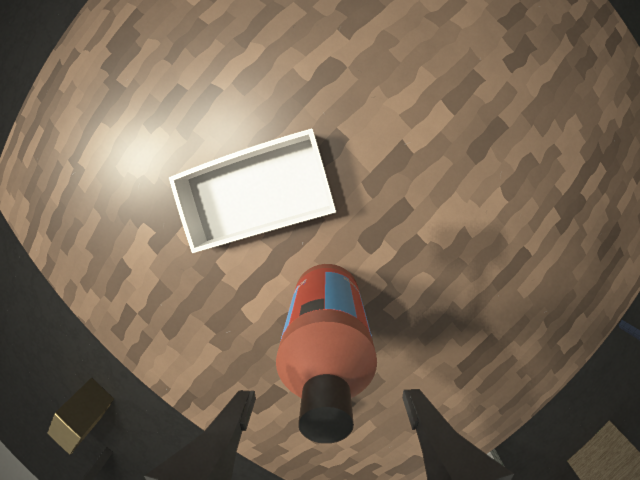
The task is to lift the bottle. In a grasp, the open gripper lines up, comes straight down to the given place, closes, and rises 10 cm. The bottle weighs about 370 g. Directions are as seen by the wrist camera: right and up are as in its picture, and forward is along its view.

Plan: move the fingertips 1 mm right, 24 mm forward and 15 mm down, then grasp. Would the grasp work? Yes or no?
Yes

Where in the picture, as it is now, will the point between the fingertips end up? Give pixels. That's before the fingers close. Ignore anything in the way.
(328, 399)

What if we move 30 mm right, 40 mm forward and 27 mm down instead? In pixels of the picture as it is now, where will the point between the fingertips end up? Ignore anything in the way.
(373, 401)

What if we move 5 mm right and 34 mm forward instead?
(335, 369)

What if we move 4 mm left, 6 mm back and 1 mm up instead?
(321, 400)

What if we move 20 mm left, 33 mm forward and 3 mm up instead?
(292, 366)

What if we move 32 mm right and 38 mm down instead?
(388, 452)

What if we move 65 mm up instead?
(329, 264)

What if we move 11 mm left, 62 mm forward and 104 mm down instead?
(311, 468)

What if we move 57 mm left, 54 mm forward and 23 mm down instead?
(242, 384)
